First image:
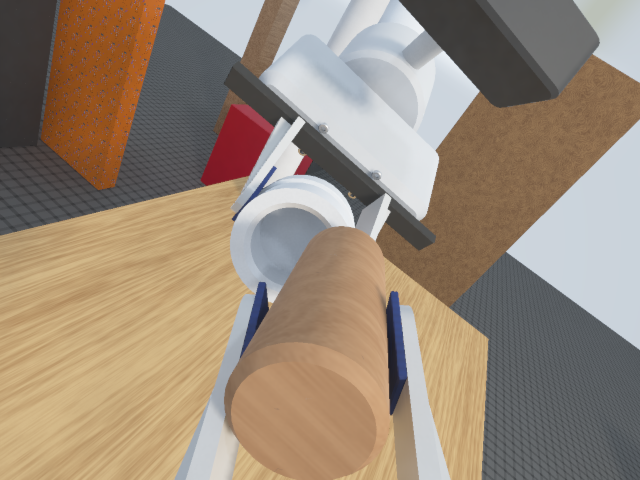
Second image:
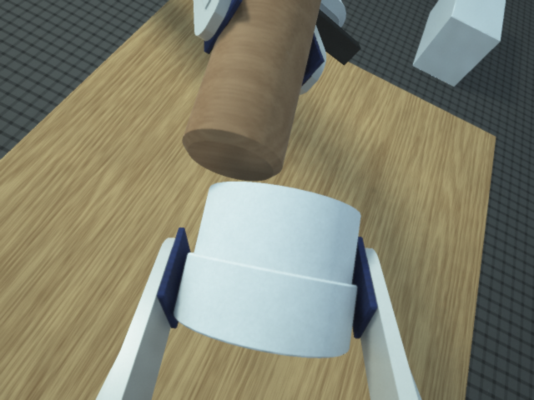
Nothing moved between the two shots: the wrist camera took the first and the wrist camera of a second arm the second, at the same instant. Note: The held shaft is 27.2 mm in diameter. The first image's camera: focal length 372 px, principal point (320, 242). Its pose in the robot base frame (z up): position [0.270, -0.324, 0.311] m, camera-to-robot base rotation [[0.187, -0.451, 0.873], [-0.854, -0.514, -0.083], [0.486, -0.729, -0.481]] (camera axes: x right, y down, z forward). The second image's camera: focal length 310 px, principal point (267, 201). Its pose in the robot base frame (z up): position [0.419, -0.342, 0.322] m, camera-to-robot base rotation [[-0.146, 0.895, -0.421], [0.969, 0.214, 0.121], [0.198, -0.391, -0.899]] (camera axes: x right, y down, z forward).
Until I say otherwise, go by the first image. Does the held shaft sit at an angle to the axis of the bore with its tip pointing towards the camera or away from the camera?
Towards
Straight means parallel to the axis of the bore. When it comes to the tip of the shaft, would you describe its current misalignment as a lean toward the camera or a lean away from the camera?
Toward
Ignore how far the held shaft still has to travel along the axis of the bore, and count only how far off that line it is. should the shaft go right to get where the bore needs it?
no
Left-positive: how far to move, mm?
18.7 mm
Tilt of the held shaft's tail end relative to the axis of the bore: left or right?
Left
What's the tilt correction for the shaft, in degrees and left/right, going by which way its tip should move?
4° left
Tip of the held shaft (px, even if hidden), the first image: (343, 263)
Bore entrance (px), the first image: (290, 249)
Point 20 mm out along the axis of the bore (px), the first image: (281, 268)
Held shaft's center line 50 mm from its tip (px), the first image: (321, 350)
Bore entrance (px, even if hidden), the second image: (283, 205)
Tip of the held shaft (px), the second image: (230, 163)
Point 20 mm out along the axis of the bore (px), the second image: (295, 141)
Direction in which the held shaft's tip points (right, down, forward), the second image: [-0.22, 0.93, -0.28]
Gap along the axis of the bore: 6.5 mm
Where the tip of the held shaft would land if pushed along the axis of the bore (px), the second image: (225, 186)
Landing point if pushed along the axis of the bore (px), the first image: (343, 257)
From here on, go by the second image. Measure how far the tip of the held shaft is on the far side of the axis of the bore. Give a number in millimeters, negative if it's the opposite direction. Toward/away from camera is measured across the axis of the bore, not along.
-8.9
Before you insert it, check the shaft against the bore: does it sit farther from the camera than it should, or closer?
Closer
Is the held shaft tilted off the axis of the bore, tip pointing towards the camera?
Yes
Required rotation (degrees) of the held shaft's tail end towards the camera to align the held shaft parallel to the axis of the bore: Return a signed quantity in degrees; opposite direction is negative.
5
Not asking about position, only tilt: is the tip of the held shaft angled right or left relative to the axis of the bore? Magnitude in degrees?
Left, 2°
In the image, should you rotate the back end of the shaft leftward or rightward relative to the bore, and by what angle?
Leftward, 2°
